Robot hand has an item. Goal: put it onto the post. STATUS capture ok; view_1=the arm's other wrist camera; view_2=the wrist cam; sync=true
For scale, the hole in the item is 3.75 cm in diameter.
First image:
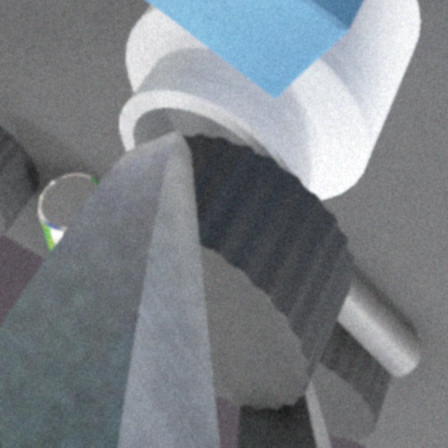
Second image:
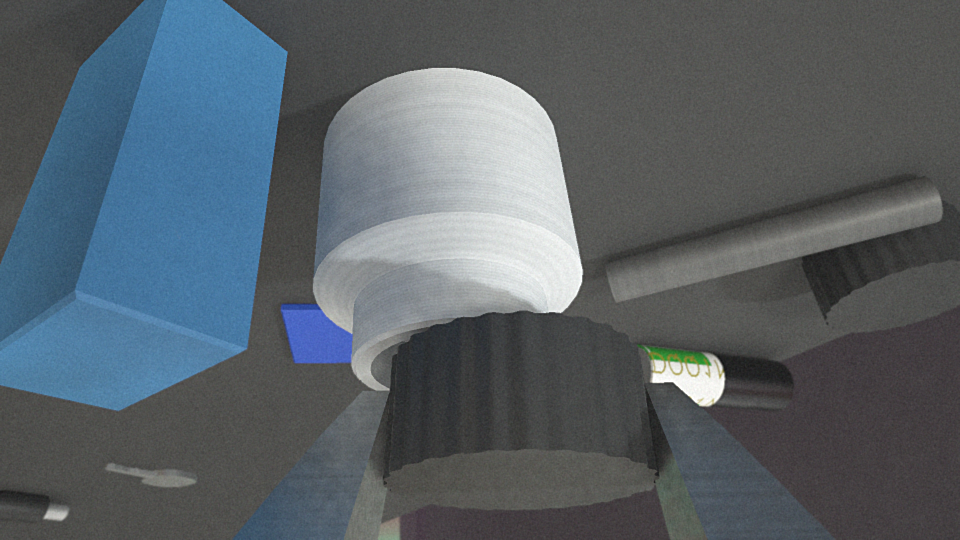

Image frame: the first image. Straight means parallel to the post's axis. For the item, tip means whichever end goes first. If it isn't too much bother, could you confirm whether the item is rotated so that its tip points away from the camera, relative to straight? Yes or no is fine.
Yes
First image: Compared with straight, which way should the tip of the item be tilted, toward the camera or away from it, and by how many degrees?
Toward the camera, 3°
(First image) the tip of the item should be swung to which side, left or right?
left
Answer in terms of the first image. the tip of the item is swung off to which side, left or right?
right
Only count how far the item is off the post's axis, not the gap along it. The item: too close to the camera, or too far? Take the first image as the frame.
Too far
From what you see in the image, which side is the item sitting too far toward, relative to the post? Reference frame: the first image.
The right
